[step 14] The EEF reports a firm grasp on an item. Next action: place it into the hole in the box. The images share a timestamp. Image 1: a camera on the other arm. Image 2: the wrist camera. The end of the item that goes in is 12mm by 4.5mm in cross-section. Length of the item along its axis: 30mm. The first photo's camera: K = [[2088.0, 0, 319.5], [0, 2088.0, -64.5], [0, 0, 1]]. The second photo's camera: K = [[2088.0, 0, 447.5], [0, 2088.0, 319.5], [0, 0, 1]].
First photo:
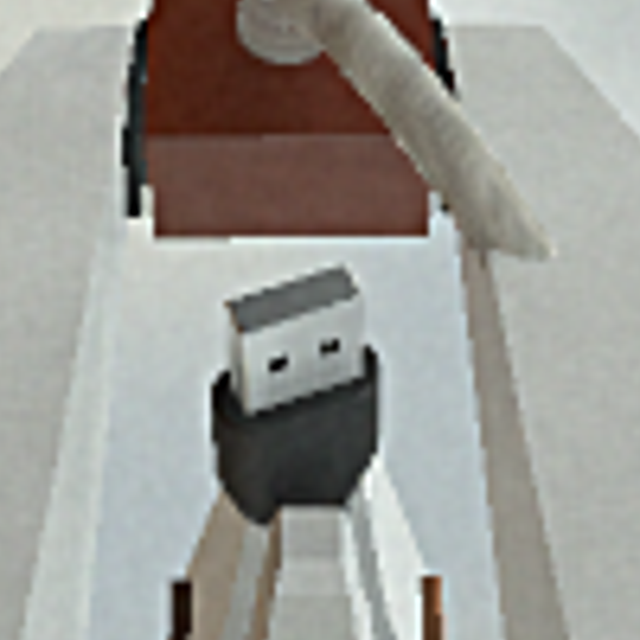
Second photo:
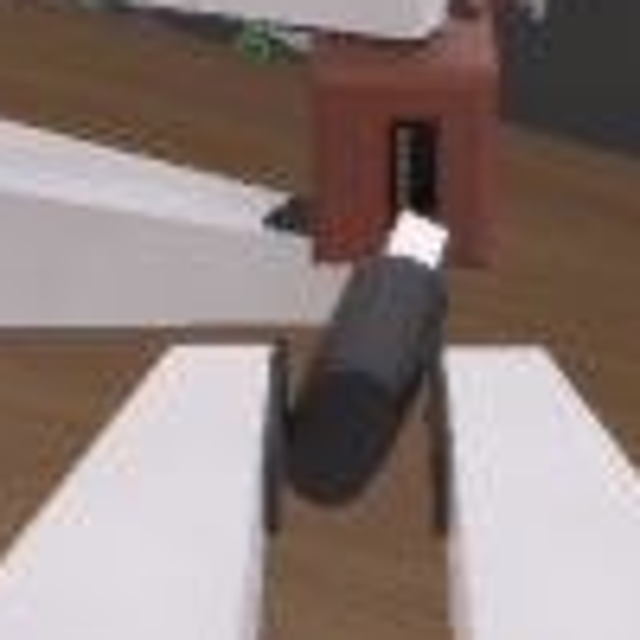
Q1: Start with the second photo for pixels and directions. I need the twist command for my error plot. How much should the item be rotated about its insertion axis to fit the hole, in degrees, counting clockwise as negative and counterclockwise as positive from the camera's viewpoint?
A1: 21°

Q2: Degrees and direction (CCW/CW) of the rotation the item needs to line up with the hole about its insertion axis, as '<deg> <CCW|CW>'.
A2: 21 CCW

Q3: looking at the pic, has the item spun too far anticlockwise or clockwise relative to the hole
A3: clockwise

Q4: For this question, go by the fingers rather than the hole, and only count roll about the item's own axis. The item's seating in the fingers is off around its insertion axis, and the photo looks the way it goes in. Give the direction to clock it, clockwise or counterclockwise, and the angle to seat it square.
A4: counterclockwise, 21°

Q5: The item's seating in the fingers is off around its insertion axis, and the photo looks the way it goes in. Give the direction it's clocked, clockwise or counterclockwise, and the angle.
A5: clockwise, 21°

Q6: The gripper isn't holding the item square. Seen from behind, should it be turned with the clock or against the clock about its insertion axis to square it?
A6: It should be turned against the clock.

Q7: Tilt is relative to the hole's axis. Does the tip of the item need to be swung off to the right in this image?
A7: No.

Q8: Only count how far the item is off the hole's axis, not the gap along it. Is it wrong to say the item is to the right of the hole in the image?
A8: Yes
